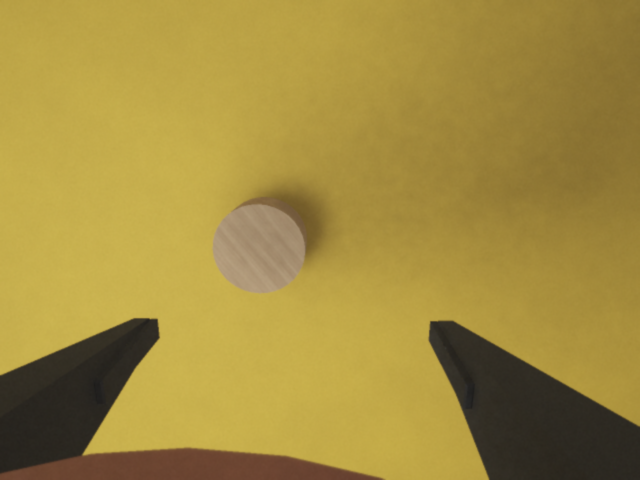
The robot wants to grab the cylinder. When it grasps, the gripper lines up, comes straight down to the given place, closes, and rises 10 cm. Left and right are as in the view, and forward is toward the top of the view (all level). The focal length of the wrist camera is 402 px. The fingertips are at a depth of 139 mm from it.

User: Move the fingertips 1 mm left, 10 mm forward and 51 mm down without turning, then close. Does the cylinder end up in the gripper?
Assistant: Yes

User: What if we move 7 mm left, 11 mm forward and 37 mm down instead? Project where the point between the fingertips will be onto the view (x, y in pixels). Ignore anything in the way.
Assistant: (283, 265)

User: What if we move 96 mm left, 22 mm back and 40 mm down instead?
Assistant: (91, 330)
